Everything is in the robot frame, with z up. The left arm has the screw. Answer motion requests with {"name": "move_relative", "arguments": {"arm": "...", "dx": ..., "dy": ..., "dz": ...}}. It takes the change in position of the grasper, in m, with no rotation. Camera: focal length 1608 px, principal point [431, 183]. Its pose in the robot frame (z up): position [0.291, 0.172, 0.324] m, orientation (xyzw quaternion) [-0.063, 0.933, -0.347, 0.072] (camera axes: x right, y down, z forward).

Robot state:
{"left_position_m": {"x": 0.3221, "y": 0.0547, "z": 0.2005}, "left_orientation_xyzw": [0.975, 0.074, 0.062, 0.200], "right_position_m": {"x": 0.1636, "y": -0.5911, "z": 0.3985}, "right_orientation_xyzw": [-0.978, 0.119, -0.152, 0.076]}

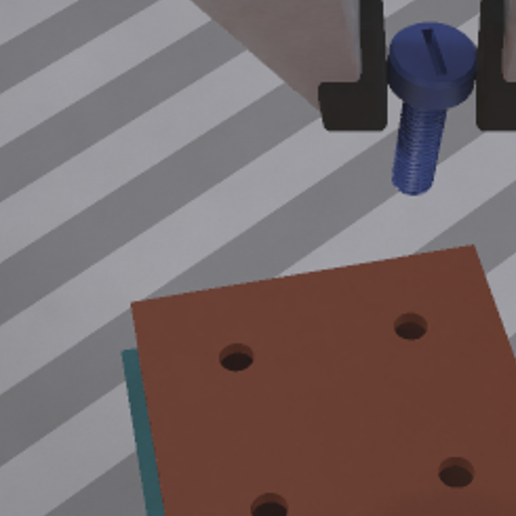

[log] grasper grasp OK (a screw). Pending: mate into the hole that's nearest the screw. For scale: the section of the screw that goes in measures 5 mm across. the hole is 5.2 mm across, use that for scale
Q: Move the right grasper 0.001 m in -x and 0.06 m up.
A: {"name": "move_relative", "arguments": {"arm": "right", "dx": -0.0010, "dy": 0.0000, "dz": 0.0600}}
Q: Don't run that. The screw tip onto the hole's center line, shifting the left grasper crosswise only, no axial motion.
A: {"name": "move_relative", "arguments": {"arm": "left", "dx": -0.0081, "dy": -0.0009, "dz": -0.0011}}
